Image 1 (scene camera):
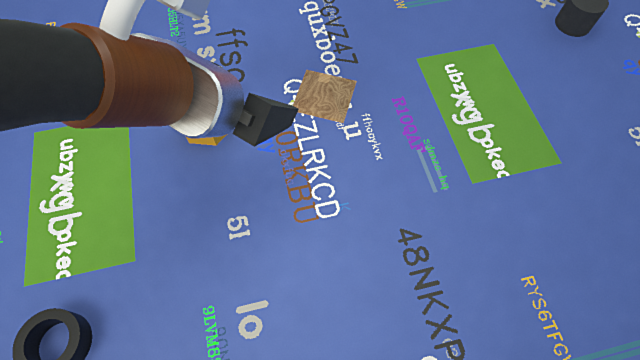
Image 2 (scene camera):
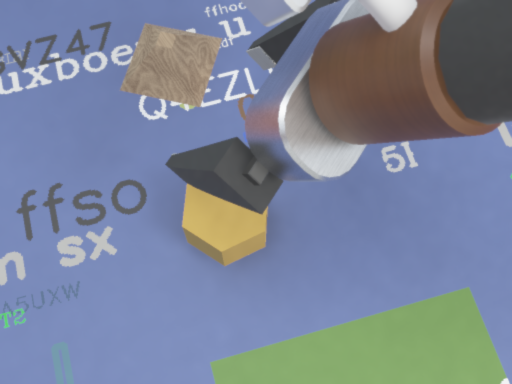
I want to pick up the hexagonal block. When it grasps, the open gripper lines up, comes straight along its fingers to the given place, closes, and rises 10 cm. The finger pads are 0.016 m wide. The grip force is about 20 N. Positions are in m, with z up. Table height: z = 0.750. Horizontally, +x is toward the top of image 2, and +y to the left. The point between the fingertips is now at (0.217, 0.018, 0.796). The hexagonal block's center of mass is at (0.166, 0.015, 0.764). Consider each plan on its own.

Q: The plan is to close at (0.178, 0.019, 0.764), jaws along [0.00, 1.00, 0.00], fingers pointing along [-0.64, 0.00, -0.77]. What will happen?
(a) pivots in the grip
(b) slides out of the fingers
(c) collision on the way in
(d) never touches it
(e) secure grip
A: e

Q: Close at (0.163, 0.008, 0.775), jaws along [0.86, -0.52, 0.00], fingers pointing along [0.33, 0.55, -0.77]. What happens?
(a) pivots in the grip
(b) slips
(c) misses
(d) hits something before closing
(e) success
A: e

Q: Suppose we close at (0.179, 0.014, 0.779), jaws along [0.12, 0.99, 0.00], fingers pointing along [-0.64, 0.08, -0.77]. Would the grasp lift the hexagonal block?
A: No.

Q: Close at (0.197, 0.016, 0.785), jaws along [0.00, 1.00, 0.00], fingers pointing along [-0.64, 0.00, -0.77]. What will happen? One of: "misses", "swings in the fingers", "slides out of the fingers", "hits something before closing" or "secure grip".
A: misses

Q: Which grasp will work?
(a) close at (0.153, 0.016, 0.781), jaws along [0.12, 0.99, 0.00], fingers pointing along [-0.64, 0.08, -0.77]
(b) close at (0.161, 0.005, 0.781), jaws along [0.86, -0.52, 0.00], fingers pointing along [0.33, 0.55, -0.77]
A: (a)

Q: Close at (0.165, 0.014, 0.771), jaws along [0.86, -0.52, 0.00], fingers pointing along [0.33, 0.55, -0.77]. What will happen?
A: It's held firmly, and lifts cleanly.

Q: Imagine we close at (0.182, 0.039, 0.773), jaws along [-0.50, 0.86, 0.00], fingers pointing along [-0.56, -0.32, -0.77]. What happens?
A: A finger catches its edge, and pushes it aside.

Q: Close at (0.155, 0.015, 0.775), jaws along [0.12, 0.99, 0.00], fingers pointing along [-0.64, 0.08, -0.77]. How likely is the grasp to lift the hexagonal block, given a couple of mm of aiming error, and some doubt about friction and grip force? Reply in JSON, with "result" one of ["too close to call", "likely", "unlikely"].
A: {"result": "likely"}
